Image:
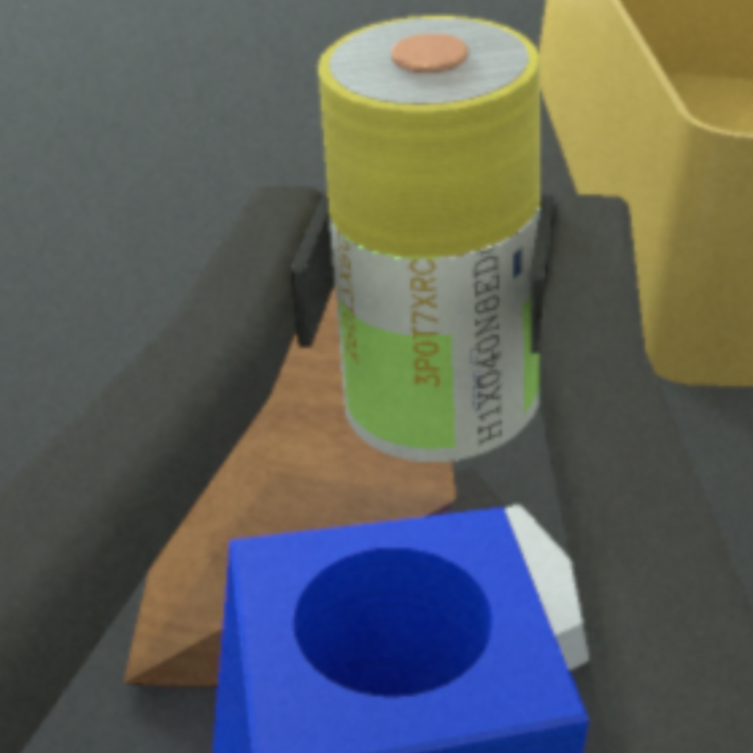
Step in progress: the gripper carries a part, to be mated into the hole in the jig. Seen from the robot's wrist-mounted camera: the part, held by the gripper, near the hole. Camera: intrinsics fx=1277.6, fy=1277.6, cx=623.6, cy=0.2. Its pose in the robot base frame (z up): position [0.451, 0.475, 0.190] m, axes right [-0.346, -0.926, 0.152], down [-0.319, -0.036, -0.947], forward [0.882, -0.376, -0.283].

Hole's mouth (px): (394, 616)
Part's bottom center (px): (443, 394)
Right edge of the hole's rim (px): (492, 624)
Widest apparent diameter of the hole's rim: 199 px
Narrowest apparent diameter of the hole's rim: 149 px
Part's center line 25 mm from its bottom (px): (437, 236)
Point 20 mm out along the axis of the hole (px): (408, 499)
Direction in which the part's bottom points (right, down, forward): [-0.02, 0.92, 0.39]
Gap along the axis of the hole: 37.4 mm
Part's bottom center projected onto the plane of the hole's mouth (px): (414, 619)
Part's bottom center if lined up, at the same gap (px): (422, 391)
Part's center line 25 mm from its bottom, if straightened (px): (465, 227)
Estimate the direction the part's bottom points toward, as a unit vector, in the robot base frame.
[0.06, -0.16, -0.99]
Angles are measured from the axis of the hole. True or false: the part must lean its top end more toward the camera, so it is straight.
False
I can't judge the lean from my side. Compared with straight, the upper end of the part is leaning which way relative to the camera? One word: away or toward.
toward
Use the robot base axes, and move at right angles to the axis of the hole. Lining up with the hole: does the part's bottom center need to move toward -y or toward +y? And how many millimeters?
2.7 mm +y
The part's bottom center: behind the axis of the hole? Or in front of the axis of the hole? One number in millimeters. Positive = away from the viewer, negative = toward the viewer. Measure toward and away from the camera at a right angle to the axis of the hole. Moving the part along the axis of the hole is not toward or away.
-0.3
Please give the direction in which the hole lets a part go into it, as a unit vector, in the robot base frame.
[0.00, 0.00, -1.00]
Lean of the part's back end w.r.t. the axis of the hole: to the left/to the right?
Left
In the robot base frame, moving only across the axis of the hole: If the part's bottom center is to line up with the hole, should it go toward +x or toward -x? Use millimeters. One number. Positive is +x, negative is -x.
1.1
